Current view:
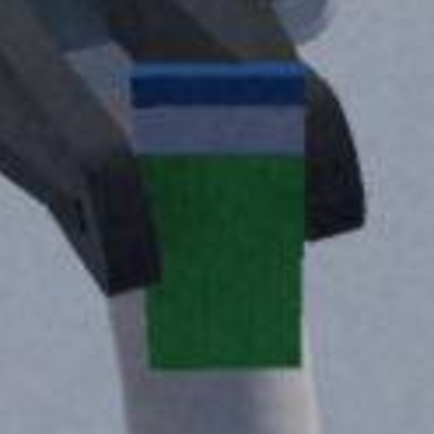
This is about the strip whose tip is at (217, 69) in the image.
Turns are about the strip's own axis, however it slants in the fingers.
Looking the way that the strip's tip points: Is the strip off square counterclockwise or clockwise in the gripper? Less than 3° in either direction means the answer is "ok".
counterclockwise
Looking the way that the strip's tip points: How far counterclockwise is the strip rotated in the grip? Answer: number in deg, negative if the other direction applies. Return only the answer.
17.2
